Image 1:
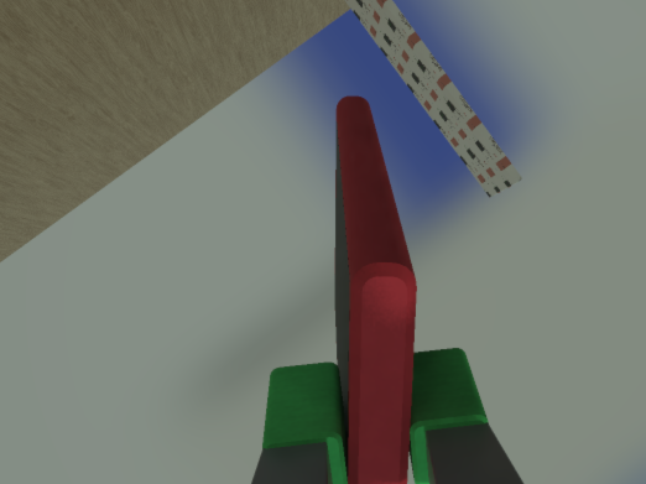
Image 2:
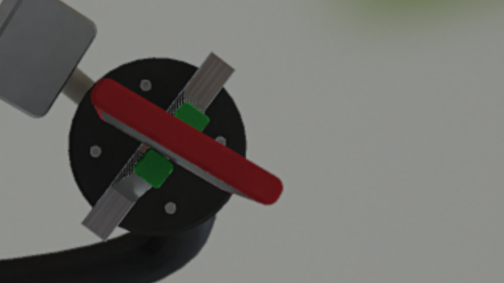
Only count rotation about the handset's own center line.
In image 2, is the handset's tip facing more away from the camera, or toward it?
toward

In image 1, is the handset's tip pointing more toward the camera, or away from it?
away

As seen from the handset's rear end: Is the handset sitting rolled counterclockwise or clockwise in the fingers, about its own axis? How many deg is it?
clockwise, 7°
